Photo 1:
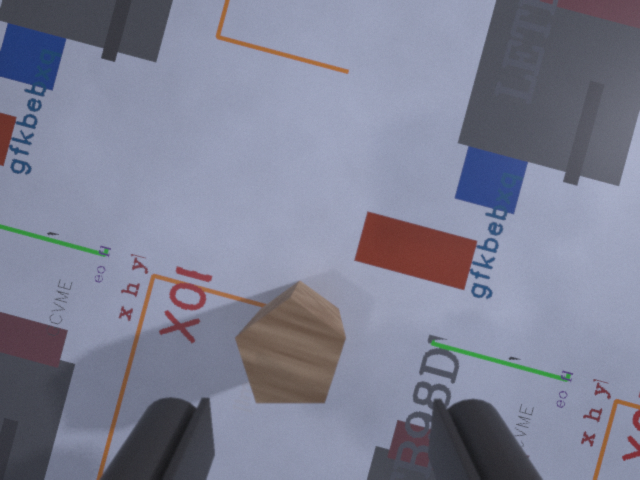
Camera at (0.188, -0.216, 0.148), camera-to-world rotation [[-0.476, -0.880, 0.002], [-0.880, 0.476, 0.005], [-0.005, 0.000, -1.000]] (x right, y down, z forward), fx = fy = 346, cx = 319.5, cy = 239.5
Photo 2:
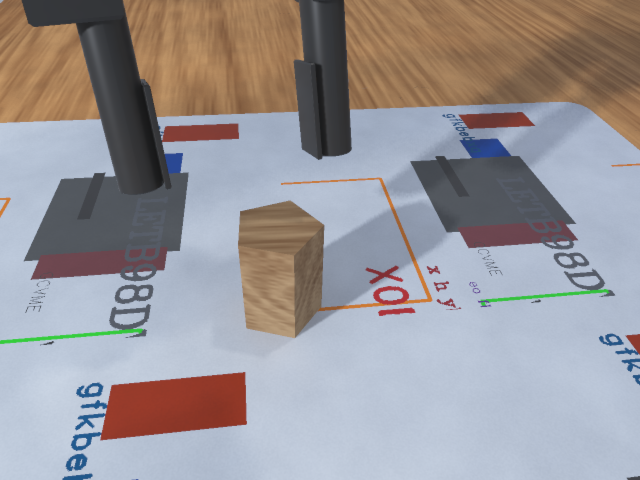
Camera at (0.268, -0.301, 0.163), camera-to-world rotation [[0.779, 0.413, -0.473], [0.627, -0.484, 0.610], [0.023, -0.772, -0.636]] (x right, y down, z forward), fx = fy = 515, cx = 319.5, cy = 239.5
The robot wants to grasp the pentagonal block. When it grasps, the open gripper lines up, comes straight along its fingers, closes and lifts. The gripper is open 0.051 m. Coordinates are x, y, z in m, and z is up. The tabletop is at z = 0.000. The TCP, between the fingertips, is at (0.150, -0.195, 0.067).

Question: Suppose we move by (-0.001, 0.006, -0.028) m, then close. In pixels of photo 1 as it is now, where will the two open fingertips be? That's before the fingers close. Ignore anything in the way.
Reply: (225, 389) and (387, 390)

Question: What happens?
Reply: It's held firmly, and lifts cleanly.
